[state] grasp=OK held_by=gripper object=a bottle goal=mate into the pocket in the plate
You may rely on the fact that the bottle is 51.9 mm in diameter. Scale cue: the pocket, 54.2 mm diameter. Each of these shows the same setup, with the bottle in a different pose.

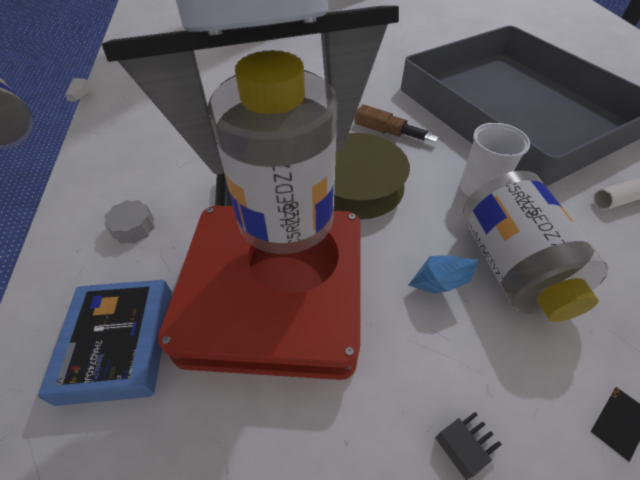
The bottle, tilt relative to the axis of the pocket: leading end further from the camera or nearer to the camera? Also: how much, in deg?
0°
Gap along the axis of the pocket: 28 mm

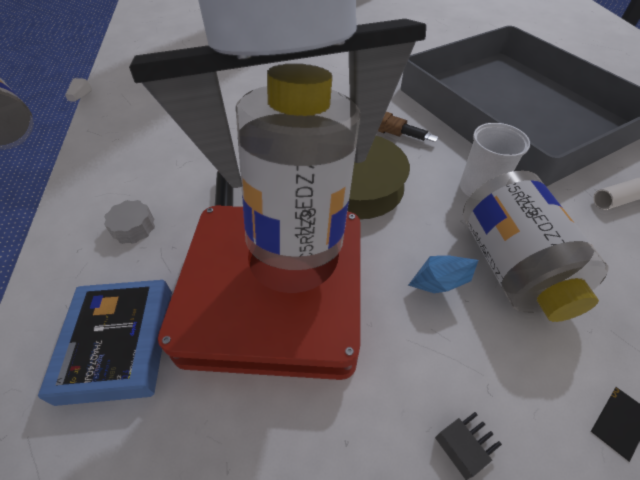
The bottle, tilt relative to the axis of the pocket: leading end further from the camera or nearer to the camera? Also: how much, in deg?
Nearer, 11°
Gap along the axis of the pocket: 24 mm

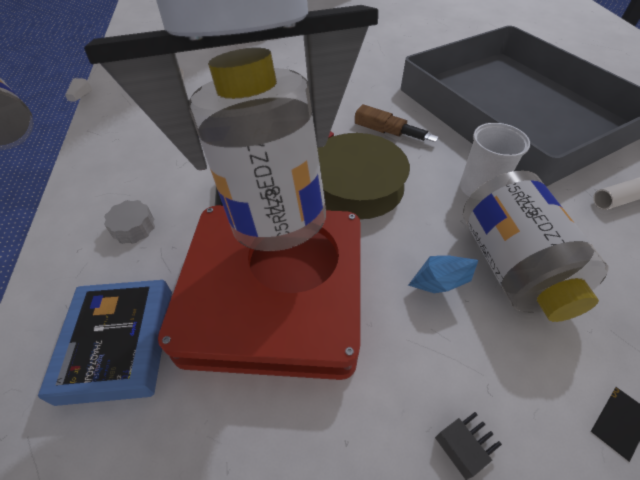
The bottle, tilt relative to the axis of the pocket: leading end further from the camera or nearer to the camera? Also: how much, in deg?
Nearer, 11°
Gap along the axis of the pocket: 26 mm

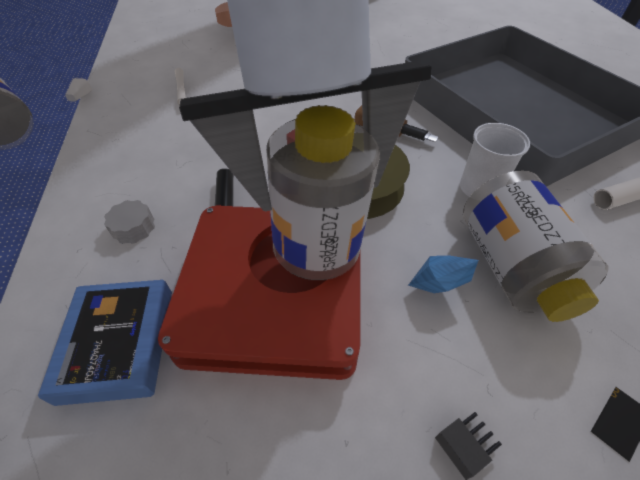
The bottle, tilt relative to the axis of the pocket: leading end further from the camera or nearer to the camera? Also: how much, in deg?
Nearer, 1°
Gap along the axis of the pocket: 3 mm

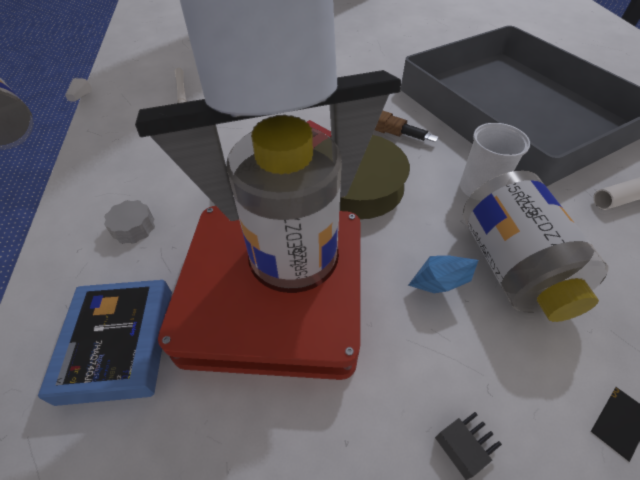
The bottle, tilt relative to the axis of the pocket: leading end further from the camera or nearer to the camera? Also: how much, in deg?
0°
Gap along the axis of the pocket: 1 mm

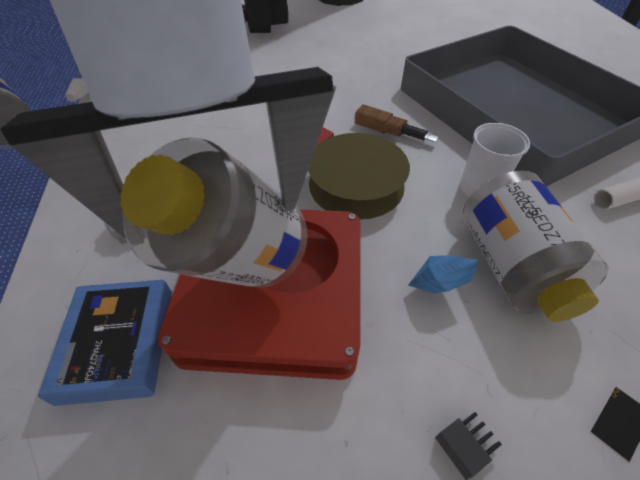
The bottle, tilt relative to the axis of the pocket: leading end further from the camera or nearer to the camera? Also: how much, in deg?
Further, 23°
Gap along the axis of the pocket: 21 mm

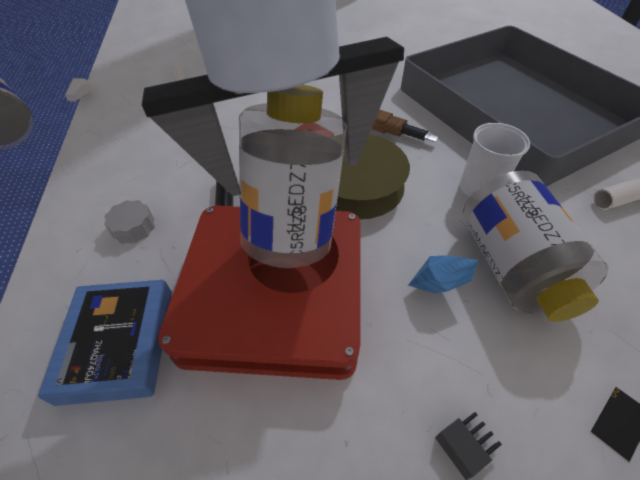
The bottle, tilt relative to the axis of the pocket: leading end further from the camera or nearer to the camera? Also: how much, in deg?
Nearer, 18°
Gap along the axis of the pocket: 10 mm

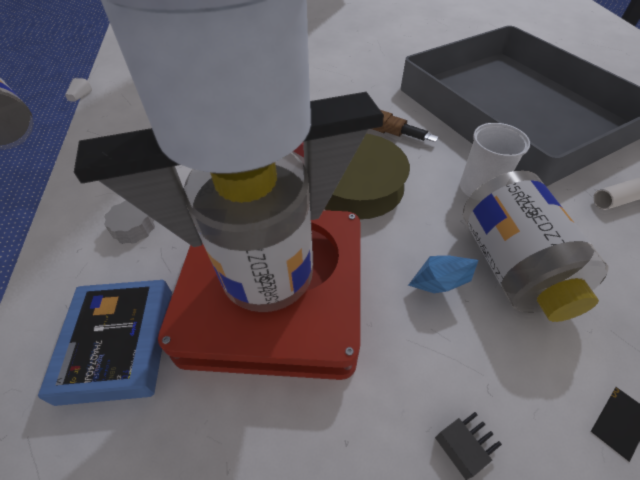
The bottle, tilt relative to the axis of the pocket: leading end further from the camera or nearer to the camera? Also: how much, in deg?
Further, 2°
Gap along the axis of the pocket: 3 mm
